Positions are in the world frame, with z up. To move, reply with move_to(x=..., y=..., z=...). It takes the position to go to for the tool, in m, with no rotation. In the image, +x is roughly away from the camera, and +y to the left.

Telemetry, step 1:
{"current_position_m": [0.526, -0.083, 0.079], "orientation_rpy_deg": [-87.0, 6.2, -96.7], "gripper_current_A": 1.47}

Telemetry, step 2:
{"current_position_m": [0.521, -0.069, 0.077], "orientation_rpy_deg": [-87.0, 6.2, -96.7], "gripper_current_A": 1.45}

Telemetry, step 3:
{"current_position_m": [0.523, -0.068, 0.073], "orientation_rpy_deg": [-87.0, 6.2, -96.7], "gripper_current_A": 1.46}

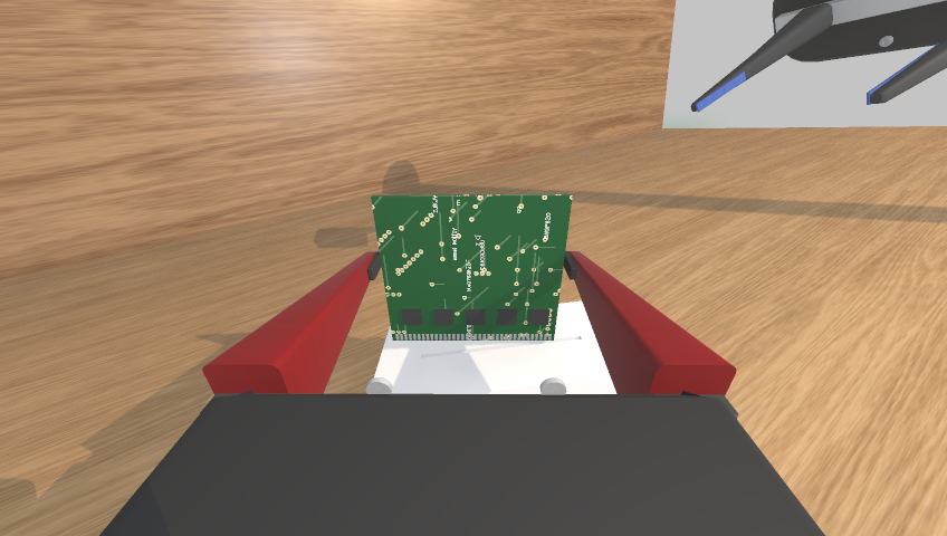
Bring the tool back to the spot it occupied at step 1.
move_to(x=0.526, y=-0.083, z=0.079)

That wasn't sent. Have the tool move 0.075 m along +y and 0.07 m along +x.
move_to(x=0.593, y=0.007, z=0.073)

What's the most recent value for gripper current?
1.46 A
